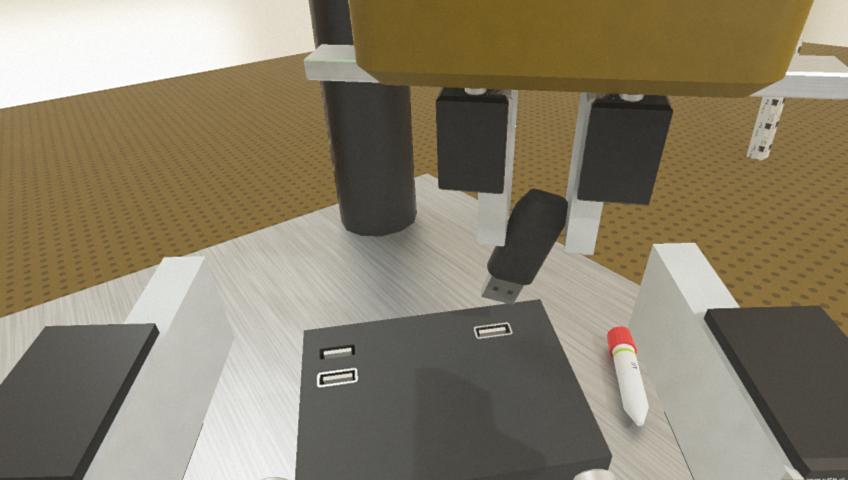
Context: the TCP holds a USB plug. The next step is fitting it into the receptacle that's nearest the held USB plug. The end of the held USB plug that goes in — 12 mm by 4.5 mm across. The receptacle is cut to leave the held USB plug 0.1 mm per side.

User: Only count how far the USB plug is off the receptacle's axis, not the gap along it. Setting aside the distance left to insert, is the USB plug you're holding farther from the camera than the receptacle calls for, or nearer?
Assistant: Farther
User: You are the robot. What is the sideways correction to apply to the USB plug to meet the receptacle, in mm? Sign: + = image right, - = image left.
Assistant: -0.7 mm
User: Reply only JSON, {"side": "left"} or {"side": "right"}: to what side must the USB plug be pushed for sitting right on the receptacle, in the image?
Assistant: {"side": "left"}
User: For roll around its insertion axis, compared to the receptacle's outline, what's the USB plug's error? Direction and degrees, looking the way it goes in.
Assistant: Clockwise 11°
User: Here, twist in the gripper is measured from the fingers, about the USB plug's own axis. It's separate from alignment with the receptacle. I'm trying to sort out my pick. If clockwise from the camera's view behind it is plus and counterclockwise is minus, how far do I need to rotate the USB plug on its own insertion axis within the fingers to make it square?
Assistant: 9°
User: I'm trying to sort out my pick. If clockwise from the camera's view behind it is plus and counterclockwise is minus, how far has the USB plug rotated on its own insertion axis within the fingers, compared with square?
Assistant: -9°
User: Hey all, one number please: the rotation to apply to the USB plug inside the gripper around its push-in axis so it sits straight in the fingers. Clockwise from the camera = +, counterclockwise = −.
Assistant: 9°
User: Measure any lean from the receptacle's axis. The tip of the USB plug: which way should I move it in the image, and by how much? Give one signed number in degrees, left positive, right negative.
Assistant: -18°
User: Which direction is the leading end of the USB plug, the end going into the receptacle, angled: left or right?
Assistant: left
